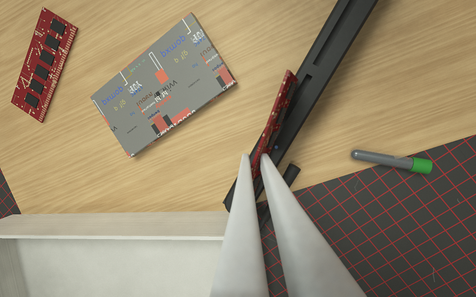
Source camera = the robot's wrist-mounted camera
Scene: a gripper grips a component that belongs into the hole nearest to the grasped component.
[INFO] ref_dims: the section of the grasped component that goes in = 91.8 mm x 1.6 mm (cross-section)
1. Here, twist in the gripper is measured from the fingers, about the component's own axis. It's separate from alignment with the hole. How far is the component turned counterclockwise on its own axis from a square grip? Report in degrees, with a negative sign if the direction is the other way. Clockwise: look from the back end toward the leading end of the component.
-20
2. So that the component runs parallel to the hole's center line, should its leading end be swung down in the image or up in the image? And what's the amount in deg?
Up, 1°
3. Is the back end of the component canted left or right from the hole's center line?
Left
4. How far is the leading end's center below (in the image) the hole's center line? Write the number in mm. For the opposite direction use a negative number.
4.4
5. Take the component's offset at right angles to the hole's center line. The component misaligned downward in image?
Yes
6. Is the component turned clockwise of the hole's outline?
No.
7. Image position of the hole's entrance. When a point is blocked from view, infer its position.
(269, 143)
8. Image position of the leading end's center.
(269, 150)
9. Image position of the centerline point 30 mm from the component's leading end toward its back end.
(258, 158)
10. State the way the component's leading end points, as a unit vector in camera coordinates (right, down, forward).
[0.31, -0.13, 0.94]
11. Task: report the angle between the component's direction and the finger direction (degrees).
20°
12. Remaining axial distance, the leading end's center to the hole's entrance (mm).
Hard to tell when looking along the axis: about 0 to 15 mm. A side view would settle it.
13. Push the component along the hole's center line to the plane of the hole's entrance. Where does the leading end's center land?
(269, 150)
